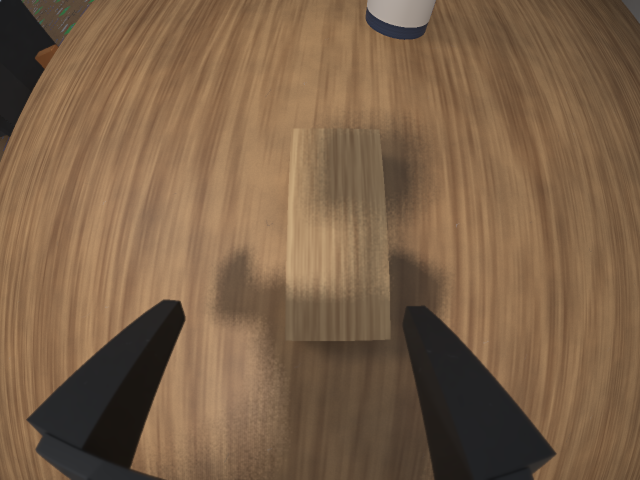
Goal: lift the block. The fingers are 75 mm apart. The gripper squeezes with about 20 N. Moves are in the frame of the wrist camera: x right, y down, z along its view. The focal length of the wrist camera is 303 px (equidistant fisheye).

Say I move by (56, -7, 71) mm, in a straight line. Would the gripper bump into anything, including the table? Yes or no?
Yes

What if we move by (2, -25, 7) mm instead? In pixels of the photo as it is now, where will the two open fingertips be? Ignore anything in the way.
(194, 237) and (406, 239)

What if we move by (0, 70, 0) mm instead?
(206, 466) and (388, 474)

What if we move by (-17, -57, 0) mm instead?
(144, 149) and (351, 140)

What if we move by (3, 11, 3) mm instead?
(197, 337) and (409, 342)

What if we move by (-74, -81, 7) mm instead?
(67, 122) and (199, 95)

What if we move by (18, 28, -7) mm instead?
(231, 396) and (451, 394)

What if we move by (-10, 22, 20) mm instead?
(185, 347) and (363, 356)

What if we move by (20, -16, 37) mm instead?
(259, 258) and (425, 259)
